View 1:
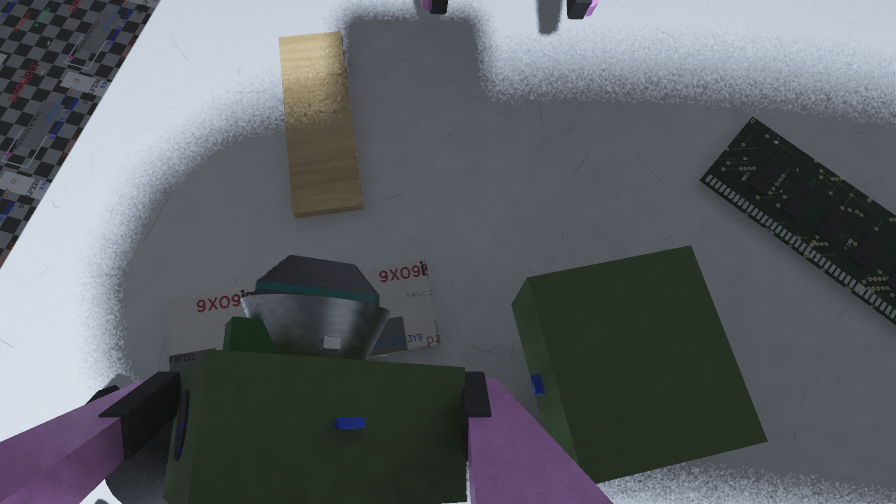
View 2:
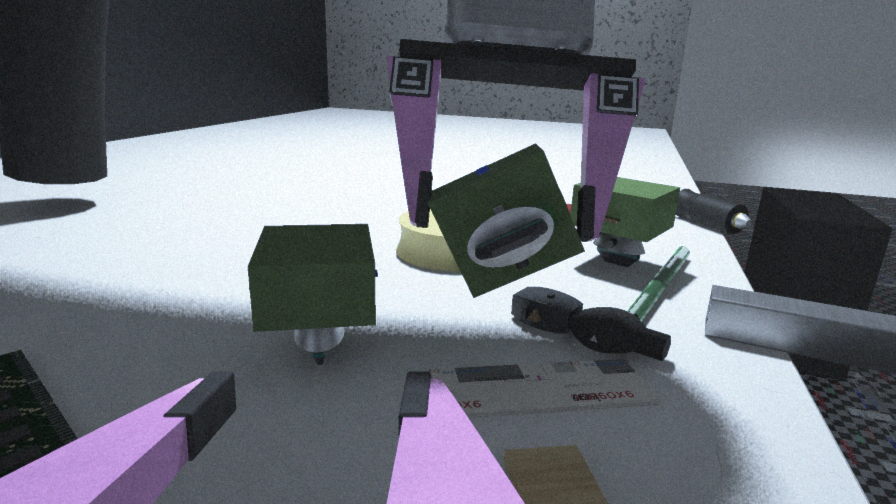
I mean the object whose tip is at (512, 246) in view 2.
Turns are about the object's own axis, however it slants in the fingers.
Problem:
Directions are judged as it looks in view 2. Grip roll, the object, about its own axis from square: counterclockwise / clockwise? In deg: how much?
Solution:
counterclockwise, 29.6 degrees
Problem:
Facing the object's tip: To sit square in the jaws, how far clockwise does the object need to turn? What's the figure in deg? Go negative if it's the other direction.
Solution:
29.6
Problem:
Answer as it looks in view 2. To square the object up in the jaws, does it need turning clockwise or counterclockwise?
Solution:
clockwise
